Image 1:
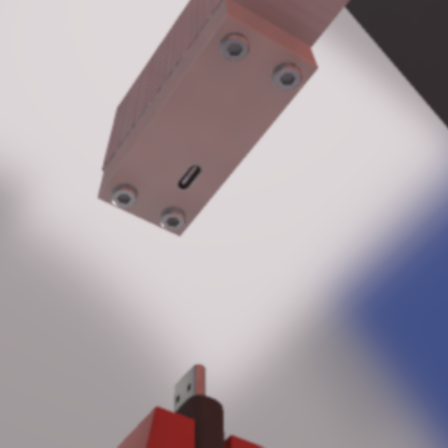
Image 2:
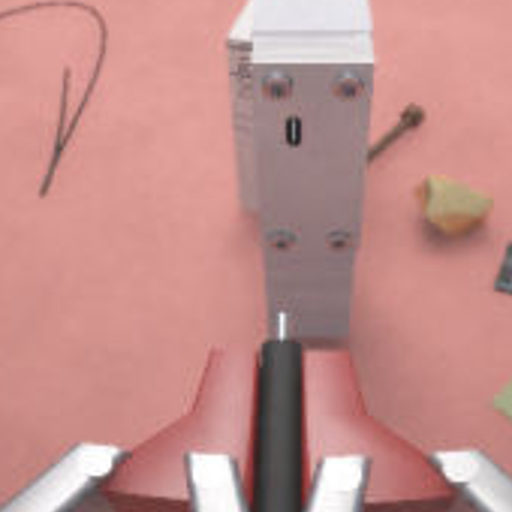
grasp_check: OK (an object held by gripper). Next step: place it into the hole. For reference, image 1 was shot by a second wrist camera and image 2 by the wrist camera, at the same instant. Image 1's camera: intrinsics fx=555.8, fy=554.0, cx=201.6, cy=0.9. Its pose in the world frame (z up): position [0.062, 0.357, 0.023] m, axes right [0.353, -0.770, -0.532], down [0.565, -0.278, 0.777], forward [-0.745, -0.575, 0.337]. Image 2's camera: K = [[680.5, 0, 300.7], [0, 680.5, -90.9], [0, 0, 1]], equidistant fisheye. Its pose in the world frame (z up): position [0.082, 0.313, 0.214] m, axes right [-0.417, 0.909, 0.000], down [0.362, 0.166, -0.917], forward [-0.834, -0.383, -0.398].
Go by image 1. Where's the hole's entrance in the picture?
(189, 177)
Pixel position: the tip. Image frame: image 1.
(190, 376)
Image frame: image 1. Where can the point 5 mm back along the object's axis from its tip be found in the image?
(189, 406)
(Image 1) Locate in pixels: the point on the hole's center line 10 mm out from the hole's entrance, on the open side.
(188, 205)
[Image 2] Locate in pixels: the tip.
(283, 323)
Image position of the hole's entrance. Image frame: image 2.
(293, 131)
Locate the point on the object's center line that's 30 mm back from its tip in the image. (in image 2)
(279, 483)
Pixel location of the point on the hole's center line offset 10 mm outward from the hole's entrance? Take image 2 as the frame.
(293, 162)
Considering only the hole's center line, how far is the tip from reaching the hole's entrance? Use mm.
50.9 mm
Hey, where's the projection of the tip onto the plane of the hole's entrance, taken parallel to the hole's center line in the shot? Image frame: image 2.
(287, 131)
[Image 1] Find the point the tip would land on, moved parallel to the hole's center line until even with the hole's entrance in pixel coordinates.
(193, 179)
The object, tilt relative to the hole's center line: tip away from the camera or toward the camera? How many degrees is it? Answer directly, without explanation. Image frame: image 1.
0 degrees
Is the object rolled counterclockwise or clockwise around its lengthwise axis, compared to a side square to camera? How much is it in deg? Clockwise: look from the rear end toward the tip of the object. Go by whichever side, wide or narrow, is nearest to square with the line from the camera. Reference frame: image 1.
clockwise, 31 degrees
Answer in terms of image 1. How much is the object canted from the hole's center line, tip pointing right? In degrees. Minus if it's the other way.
0
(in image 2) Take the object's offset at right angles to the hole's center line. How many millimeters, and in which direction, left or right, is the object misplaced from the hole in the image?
1.4 mm, left
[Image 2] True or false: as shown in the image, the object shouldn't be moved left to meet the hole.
True
